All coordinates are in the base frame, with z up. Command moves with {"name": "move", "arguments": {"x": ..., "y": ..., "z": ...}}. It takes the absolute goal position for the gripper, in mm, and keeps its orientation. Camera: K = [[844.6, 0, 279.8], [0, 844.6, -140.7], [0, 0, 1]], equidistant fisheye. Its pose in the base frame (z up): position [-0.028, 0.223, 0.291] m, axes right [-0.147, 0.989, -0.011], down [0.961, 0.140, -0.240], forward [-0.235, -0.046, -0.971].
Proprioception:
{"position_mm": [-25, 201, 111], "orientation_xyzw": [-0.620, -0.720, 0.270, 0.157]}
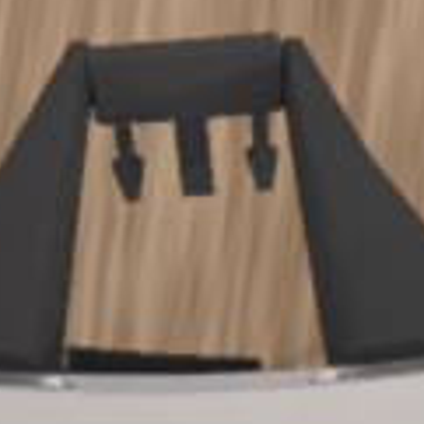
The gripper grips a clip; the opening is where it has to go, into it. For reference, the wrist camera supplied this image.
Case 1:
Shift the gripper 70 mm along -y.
{"name": "move", "arguments": {"x": -25, "y": 131, "z": 111}}
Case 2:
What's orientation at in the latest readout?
[-0.620, -0.720, 0.270, 0.157]
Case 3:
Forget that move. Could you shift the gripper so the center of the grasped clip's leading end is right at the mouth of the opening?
{"name": "move", "arguments": {"x": 9, "y": 201, "z": 132}}
